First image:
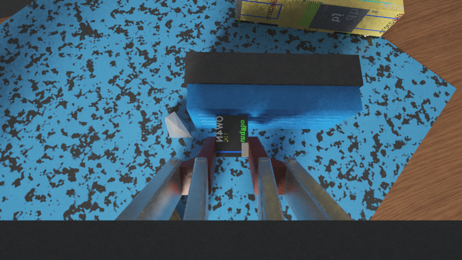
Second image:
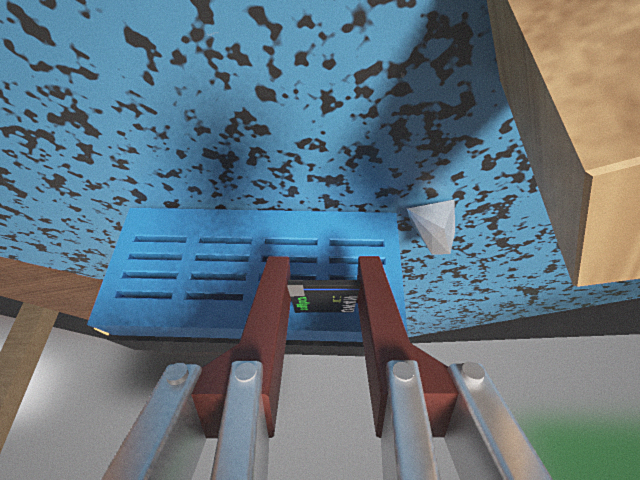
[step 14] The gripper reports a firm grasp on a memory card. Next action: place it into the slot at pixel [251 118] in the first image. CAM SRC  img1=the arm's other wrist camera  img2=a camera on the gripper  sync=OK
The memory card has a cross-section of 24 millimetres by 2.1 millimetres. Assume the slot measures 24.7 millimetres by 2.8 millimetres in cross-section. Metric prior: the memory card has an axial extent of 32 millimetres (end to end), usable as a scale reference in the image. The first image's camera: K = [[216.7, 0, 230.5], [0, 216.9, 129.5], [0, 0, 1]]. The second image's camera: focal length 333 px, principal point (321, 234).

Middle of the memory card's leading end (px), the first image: (232, 115)
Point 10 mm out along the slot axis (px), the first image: (251, 129)
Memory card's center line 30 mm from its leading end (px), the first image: (232, 154)
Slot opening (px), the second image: (287, 277)
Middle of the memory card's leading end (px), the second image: (324, 310)
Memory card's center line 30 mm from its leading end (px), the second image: (323, 284)
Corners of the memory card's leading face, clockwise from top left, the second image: (295, 307), (353, 307), (353, 312), (294, 312)
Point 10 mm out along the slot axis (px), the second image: (285, 269)
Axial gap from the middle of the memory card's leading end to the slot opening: 2.7 mm
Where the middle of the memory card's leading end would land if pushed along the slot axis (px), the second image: (324, 312)
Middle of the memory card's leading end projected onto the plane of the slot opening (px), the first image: (232, 112)

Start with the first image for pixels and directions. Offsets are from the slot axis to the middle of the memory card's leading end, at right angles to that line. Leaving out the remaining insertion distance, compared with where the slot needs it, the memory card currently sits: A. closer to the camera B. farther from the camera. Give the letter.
A

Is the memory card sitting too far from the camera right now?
No

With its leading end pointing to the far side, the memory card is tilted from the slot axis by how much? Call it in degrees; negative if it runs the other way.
0

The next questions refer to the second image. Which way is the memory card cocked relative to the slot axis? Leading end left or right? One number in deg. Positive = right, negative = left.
0
